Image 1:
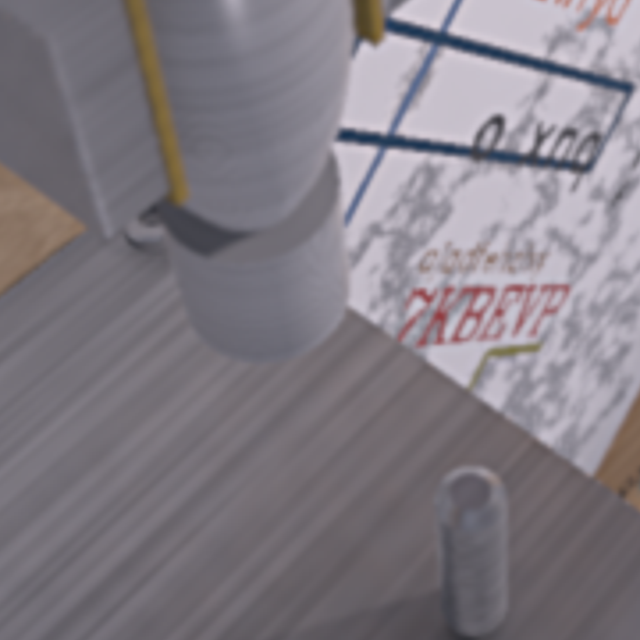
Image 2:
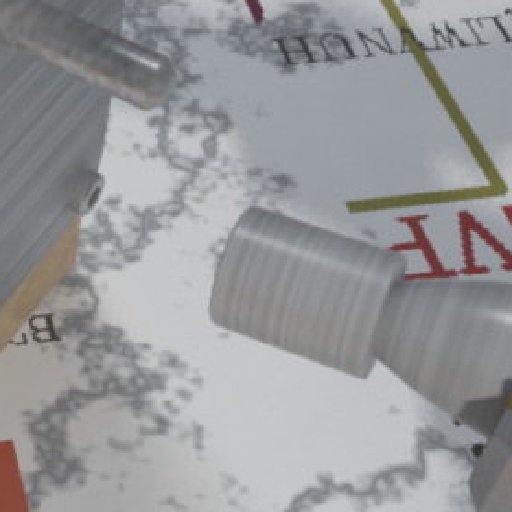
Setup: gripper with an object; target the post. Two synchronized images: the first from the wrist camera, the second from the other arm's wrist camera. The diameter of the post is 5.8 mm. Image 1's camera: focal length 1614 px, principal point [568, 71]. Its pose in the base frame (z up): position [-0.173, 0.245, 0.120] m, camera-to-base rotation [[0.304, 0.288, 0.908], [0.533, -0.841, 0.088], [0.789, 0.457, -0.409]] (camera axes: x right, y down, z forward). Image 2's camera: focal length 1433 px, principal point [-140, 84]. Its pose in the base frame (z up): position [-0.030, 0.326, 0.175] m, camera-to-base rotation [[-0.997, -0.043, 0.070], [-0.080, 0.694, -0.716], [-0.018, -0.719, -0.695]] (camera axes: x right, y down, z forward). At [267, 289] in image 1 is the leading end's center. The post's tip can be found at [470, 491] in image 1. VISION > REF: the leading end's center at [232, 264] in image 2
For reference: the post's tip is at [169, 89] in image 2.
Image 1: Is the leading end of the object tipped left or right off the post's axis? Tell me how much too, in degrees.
left, 0.6°
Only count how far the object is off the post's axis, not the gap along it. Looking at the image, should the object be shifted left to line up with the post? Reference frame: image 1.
No
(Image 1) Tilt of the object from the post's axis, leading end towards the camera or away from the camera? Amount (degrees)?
away, 7.8°
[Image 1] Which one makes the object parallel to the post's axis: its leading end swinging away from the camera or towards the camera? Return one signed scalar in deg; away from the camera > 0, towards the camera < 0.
-7.8
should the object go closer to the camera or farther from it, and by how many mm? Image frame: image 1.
closer to the camera, 14.7 mm
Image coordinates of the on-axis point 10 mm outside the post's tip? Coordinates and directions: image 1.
[468, 423]
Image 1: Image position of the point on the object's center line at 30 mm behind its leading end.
[226, 66]
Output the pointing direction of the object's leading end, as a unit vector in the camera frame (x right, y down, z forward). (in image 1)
[-0.06, 0.59, 0.80]
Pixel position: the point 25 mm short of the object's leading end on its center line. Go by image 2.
[481, 351]
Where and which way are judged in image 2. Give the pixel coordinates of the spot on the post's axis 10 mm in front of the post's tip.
[264, 132]
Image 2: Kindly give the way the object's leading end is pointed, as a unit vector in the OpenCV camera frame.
[-0.84, -0.28, 0.46]
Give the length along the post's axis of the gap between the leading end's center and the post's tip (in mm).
10.0 mm
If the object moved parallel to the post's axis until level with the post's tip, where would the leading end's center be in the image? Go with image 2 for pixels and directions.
[147, 221]
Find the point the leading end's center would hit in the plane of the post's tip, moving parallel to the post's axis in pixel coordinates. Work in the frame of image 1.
[280, 360]
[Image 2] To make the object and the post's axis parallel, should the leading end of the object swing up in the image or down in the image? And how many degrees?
up, 7.7°
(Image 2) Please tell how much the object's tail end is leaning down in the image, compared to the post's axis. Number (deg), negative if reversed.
-7.7
